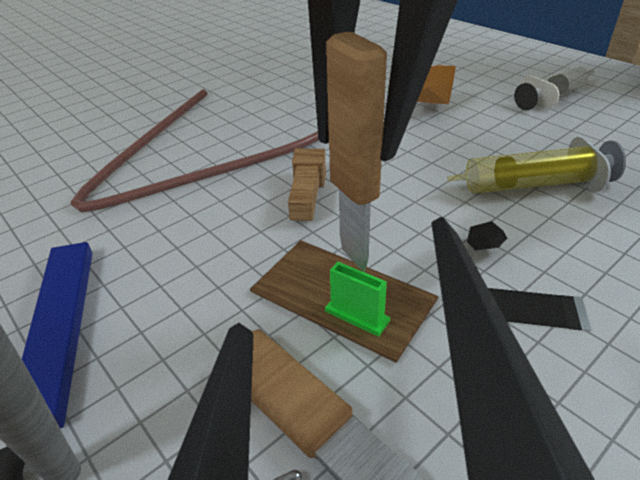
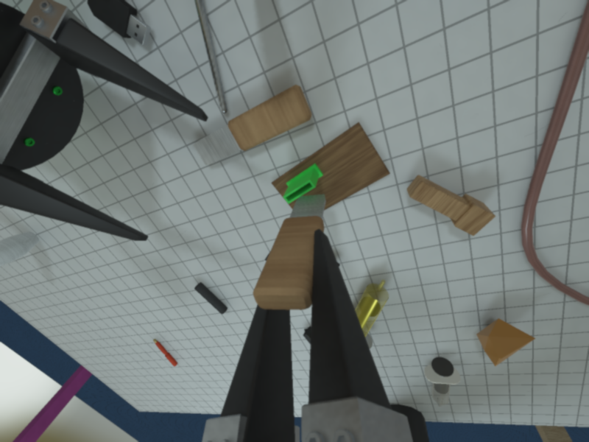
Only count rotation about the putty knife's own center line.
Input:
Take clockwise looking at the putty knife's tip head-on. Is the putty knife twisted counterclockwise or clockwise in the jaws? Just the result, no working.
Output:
Counterclockwise
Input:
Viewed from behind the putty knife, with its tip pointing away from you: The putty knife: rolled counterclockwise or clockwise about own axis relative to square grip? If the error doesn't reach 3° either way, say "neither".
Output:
Clockwise
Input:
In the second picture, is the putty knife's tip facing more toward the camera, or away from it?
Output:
Away
